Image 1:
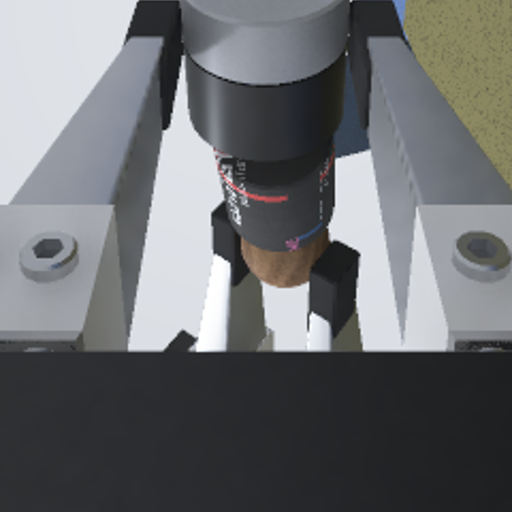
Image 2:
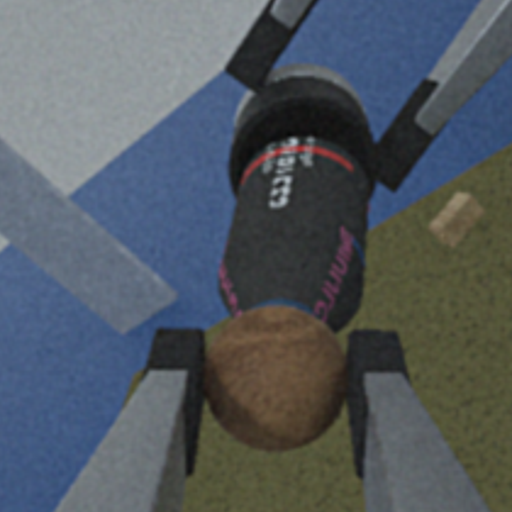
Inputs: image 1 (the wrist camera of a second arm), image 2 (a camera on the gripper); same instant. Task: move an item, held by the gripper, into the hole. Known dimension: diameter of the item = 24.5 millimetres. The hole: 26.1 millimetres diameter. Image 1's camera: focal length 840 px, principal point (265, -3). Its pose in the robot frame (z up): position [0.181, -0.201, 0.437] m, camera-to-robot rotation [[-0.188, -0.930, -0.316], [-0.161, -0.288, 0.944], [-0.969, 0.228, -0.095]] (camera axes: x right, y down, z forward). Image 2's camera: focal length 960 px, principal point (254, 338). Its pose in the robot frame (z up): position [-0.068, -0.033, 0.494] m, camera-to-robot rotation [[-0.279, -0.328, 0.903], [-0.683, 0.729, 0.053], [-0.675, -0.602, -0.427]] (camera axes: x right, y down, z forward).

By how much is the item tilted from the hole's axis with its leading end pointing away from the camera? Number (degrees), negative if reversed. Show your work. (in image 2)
If it were straight, the item would be seen about 18° from end-on
It's seen about 33° from end-on
Its back end leans 33 - 18 = 15° farther from the camera, so its leading end points closer to the camera
Final answer: -15
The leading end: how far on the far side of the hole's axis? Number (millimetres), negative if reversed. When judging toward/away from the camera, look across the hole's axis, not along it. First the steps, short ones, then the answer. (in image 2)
Image 2: leading end at (305, 193), hole at (303, 170)
Image 1: leading end at (272, 132), hole at (266, 106)
Let g be the gap along the axis, d the offset away from image 2's camera, and s the offset to the right in image 2
s ≈ 0.0 mm
In image 2 it looks 4.3 mm out along the axis: 0.29 g + 0.96 d = 4.3
In image 1 it looks 5.3 mm out along the axis: 0.74 g - 0.51 d + 0.44 s = 5.3
Solving: g = 8.5 mm, d = 1.9 mm
Final answer: 1.9
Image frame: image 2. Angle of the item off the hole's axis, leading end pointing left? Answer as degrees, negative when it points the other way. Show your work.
Leading end at (305, 193)
50 mm back along its center line: (276, 373)
If it were straight, that would be at (312, 304)
The difference has a component of 41.4 px left
At about 6.79 px/mm, that's 41.4 / 6.79 = 6.1 mm
Its back end leans asin(6.1 / 50) = 7° that way, so its leading end points right
Final answer: -7
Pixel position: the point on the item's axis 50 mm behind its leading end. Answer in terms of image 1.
(285, 238)
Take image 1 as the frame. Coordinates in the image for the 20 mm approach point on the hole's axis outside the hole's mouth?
(266, 178)
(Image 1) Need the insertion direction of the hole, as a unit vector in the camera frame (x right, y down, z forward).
[-0.01, -0.82, -0.57]
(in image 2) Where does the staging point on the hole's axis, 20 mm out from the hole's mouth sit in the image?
(305, 204)
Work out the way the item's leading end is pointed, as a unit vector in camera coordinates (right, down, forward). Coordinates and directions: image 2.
[0.13, -0.66, 0.74]
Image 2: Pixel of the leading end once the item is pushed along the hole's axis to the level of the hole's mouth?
(304, 179)
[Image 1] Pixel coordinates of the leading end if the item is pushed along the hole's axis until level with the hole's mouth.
(272, 101)
